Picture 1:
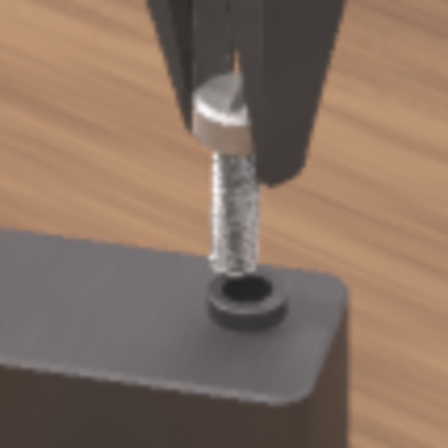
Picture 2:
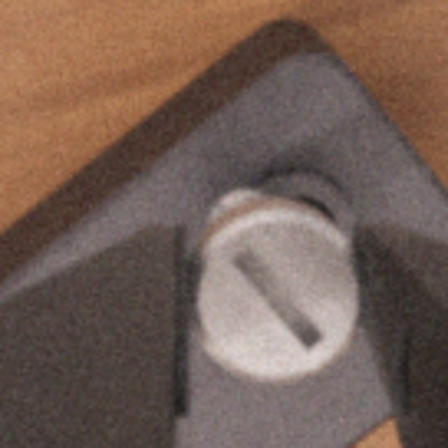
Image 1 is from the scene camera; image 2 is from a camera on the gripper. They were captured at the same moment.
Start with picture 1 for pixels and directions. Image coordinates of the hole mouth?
x=247, y=289

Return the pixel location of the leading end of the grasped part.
x=233, y=263

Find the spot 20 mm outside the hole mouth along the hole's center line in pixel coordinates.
x=246, y=185

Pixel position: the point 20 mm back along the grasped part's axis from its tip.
x=238, y=160

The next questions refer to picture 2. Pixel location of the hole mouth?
x=298, y=236

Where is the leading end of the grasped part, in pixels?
x=245, y=226

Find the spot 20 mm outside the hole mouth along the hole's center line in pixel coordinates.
x=317, y=286

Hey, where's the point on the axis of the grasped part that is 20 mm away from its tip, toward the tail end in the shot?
x=264, y=268

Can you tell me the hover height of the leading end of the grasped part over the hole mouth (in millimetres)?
1.5

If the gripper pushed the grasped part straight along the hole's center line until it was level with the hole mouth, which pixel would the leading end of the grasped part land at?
x=244, y=223

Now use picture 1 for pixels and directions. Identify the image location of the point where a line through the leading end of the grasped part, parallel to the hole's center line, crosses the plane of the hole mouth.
x=233, y=271

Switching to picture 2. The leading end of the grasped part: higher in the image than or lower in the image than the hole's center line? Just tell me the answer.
higher

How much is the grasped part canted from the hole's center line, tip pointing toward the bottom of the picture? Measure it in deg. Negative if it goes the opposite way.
2

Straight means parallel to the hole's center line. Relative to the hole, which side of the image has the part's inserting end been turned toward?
Left

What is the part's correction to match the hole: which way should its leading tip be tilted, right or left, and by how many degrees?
Right, 2 degrees

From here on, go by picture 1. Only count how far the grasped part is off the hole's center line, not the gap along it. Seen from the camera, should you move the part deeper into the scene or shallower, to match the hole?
Shallower

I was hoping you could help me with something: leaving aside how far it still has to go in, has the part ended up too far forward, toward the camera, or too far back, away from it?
back
